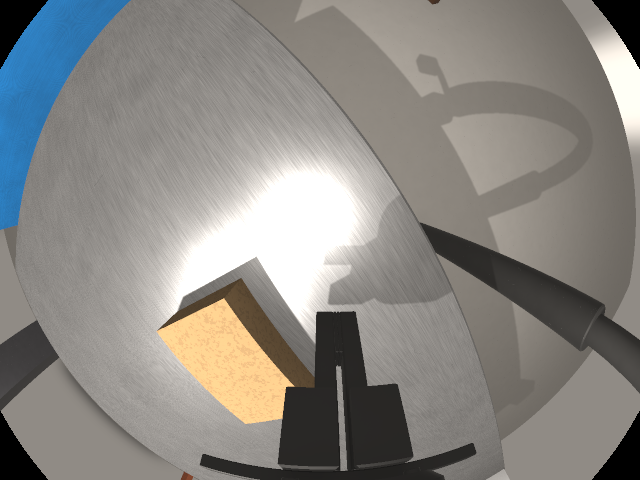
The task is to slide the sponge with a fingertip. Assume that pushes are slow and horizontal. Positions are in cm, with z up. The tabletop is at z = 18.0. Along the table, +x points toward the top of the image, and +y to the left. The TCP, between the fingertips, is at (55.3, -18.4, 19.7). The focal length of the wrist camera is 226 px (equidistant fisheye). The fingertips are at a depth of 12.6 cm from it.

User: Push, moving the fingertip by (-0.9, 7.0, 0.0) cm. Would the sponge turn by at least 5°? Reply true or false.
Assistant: true

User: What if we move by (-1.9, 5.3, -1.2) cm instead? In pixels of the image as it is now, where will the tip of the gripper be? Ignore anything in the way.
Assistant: (256, 331)

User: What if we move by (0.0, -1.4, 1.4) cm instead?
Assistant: (363, 332)

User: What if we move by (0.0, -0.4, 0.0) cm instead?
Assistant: (342, 319)

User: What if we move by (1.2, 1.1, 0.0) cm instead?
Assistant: (316, 302)

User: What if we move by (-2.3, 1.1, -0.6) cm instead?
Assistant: (316, 344)

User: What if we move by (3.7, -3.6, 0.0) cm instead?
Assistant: (401, 258)

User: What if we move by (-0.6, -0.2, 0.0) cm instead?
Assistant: (339, 328)
